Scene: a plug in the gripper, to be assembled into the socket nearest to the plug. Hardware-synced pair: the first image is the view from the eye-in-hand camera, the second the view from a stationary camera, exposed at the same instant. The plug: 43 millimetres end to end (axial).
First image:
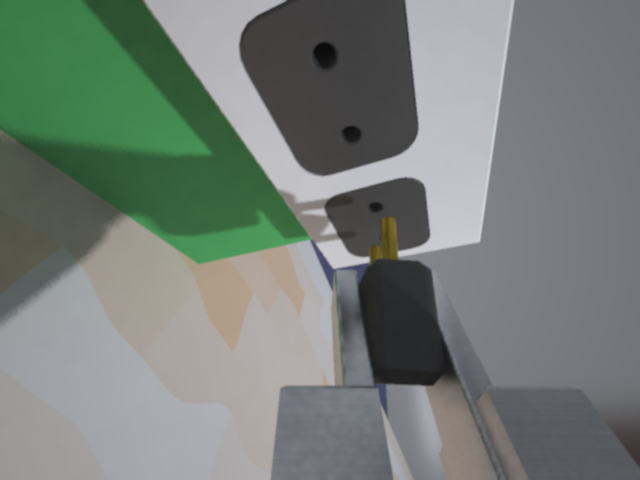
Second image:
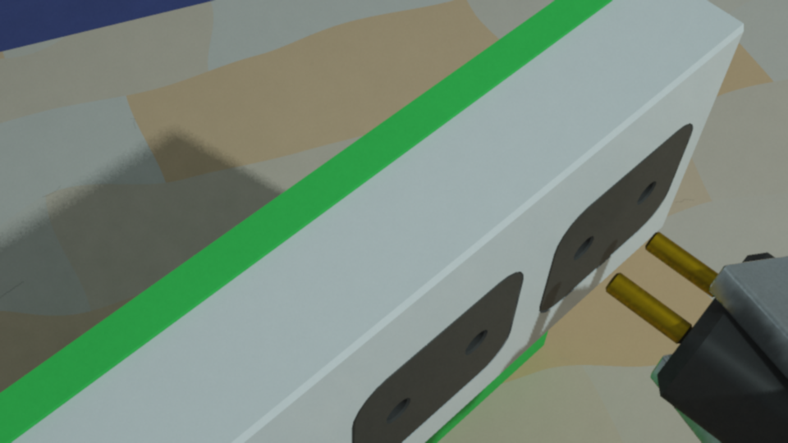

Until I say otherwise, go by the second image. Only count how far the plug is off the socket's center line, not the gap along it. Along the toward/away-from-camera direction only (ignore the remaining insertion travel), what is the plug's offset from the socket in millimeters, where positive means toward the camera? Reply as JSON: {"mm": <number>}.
{"mm": 3.0}
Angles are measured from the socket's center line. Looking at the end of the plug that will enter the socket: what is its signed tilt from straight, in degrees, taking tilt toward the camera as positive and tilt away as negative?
8°
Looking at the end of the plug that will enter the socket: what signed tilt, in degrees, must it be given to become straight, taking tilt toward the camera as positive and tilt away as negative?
-8°
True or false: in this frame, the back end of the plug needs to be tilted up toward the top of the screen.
False
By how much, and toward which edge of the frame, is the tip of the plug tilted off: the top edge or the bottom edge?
2° toward the bottom edge
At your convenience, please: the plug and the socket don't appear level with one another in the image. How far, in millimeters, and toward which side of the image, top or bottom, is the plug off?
Toward the bottom, 4.0 mm
